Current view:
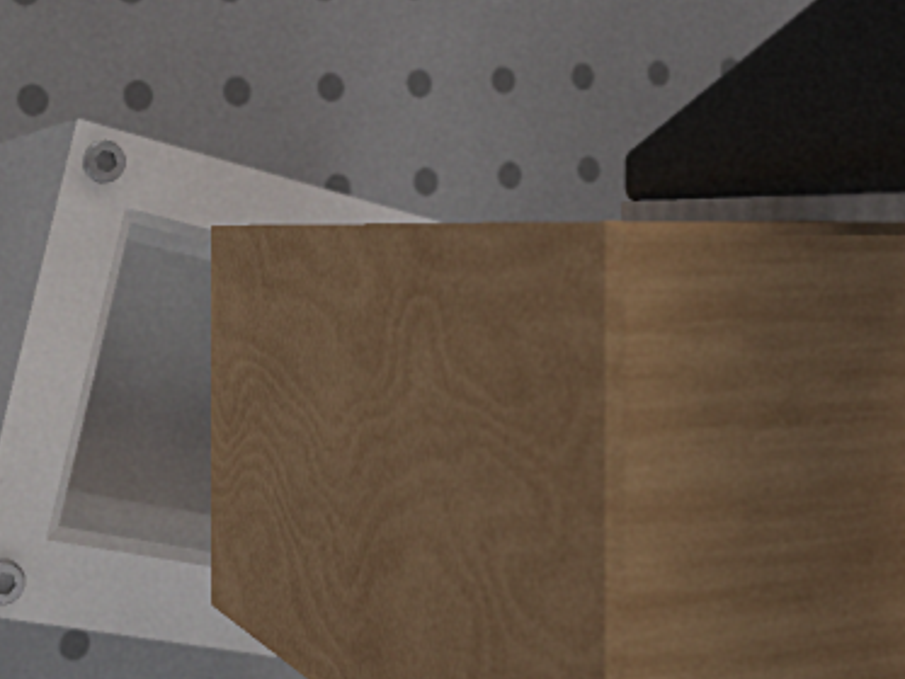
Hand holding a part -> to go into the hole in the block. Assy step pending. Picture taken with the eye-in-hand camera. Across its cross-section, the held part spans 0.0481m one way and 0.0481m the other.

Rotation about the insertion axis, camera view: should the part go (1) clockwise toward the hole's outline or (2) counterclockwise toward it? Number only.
1
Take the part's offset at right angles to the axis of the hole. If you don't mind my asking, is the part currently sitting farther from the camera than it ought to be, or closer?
farther
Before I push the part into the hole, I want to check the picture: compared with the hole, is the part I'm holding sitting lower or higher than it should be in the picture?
higher
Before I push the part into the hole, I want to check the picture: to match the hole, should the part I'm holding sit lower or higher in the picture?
lower
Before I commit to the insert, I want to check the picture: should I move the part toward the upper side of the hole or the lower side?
Move it toward the lower side in the picture.
